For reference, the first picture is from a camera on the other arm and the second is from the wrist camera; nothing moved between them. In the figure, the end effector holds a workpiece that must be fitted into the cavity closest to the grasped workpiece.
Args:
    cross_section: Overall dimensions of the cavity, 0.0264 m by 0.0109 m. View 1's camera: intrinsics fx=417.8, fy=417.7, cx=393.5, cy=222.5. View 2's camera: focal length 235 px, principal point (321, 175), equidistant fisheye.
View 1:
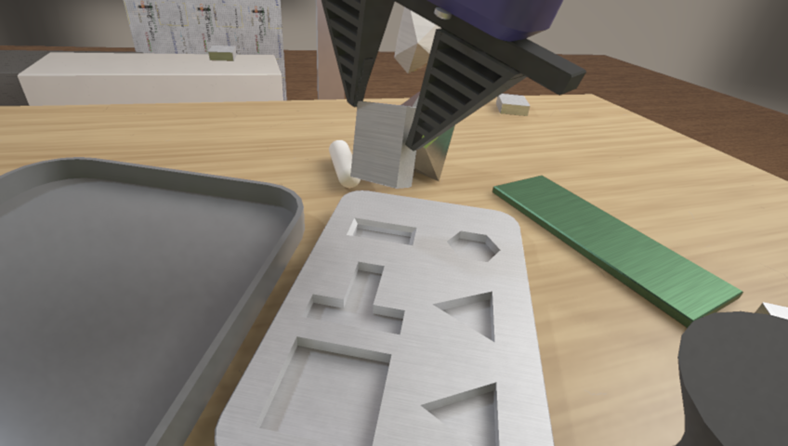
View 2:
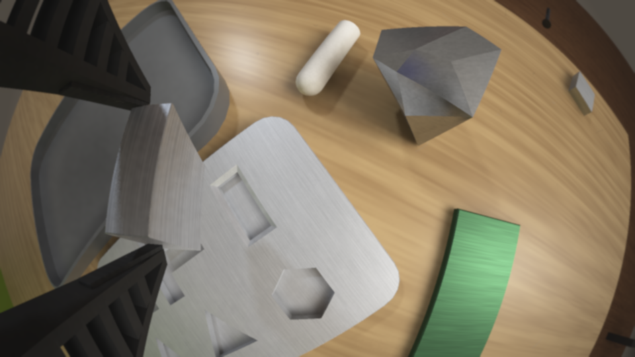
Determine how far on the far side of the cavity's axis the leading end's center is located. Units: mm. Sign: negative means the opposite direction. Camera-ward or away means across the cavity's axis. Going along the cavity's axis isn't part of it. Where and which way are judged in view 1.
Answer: -6.0
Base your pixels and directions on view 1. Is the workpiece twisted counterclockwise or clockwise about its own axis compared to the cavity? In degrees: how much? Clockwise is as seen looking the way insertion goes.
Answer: clockwise, 32°
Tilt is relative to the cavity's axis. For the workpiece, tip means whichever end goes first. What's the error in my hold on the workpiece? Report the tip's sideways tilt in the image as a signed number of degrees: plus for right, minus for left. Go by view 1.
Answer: -3°
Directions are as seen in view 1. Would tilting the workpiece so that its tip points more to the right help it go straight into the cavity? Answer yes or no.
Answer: yes
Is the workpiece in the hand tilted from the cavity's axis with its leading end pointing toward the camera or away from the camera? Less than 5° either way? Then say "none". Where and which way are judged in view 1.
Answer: toward
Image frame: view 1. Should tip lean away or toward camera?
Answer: away
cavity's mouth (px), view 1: (382, 231)
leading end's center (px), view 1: (380, 181)
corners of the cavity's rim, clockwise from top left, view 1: (357, 220), (412, 229), (409, 242), (351, 233)
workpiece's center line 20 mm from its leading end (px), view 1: (385, 132)
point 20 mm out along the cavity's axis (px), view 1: (385, 193)
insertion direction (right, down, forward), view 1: [-0.08, 0.83, 0.55]
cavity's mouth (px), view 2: (241, 205)
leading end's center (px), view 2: (186, 206)
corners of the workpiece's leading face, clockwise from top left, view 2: (176, 166), (205, 166), (200, 250), (169, 249)
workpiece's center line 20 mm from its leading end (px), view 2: (158, 183)
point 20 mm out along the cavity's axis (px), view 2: (218, 201)
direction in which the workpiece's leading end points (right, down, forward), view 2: [-0.22, 0.36, 0.91]
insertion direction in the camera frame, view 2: [0.04, 0.18, 0.98]
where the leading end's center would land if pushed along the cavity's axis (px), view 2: (227, 210)
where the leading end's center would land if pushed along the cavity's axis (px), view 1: (376, 238)
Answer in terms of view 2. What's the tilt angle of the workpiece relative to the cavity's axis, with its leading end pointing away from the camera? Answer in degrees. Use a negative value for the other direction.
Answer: 14
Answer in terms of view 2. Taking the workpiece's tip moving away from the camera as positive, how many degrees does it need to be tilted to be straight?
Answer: -14°
